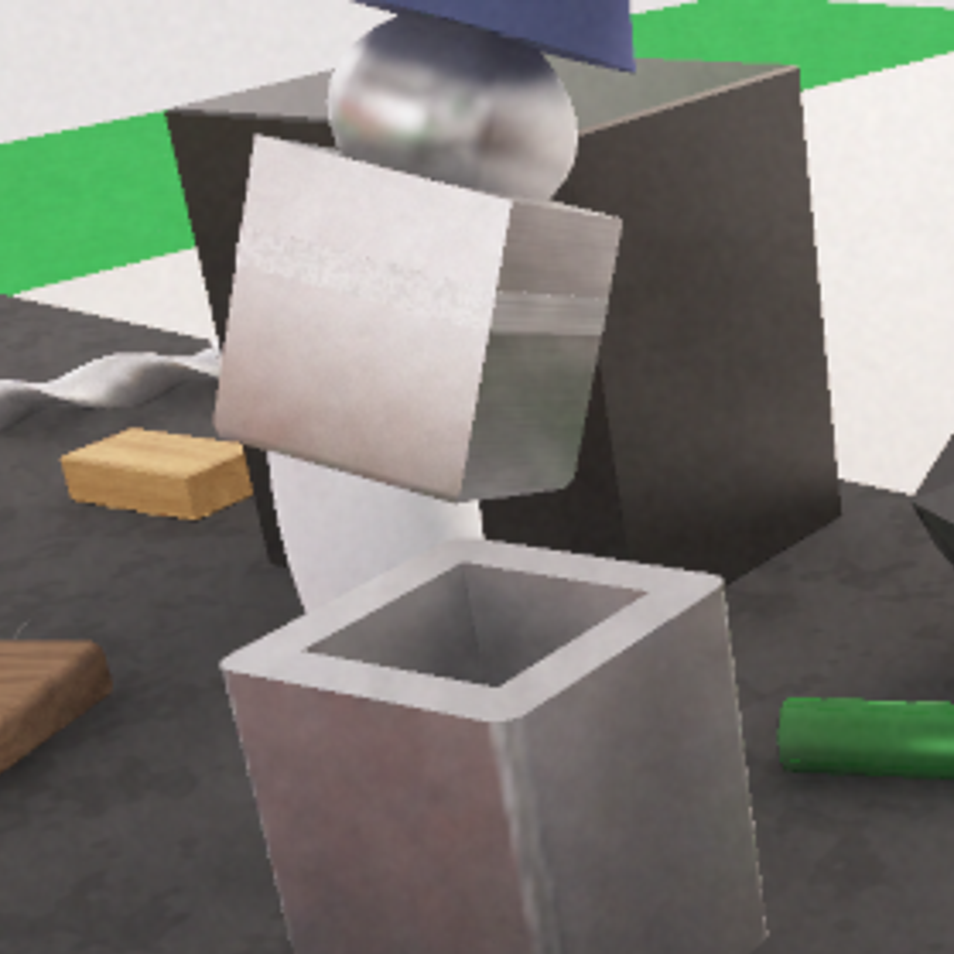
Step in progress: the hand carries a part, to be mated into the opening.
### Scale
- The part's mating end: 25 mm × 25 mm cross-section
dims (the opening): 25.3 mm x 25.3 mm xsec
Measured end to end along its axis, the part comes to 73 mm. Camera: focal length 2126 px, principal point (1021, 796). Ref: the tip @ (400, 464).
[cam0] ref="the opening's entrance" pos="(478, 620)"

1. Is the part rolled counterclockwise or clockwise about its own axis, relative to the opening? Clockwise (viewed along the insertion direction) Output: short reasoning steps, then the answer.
Across its tip, its midline runs from (290, 433) to (512, 495)
Matched to the opening, that would run from (307, 433) to (497, 496)
So it's rolled about 13° counterclockwise
Answer: counterclockwise

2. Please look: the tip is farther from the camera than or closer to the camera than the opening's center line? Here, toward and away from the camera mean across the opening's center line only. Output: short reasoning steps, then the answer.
Tip at (400, 464), opening at (478, 620)
Gap along the axis ≈ 19.4 mm
Pushed straight in, it lands at (436, 647)
Its miss has a component of 19.2 px closer to the camera
Scale that way ≈ 3.7 px/mm
Offset = 19.2 / 3.7 = 5.2 mm
Answer: closer

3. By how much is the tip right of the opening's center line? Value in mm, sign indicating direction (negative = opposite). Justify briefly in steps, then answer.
Tip at (400, 464), opening at (478, 620)
Gap along the axis ≈ 19.4 mm
Pushed straight in, it lands at (436, 647)
Its miss has a component of 46.8 px left
Scale that way ≈ 10.05 px/mm
Offset = 46.8 / 10.05 = 4.7 mm
Answer: -4.7

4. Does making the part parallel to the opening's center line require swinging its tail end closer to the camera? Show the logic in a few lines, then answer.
If it were straight, the part would be seen about 72° from end-on
It's seen about 81° from end-on
Its tail end leans 81 - 72 = 9° farther from the camera, so its tip points closer to the camera
Answer: yes

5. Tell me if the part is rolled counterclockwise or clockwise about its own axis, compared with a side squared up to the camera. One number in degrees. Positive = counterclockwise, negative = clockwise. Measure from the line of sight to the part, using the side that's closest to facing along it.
-27

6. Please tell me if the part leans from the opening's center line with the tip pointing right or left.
left

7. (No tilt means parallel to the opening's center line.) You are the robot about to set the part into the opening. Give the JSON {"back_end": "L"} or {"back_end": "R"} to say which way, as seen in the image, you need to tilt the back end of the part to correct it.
{"back_end": "L"}

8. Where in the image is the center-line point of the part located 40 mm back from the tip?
(472, 40)

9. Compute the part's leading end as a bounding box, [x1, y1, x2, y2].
[221, 429, 563, 503]

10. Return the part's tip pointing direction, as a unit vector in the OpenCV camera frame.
[-0.24, 0.94, 0.24]
